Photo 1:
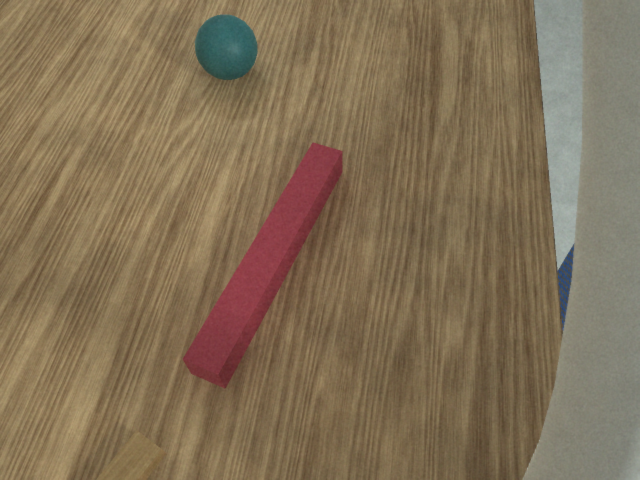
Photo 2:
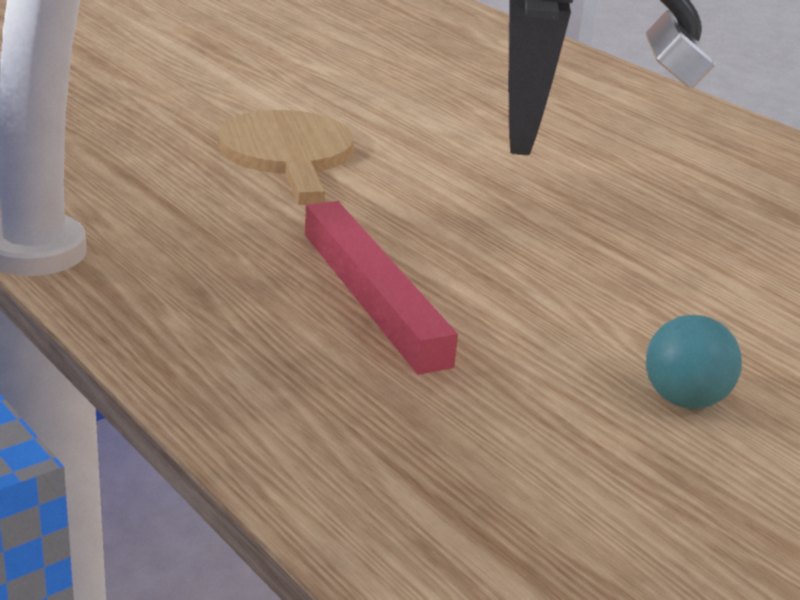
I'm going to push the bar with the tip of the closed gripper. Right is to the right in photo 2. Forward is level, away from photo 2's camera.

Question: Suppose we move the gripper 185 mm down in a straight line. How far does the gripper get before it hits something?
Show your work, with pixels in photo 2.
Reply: Path of the gripper's tip: (519, 153) to (491, 374)
Height above the table: 199 mm to 14 mm
Nothing is in the way.
Answer: All the way
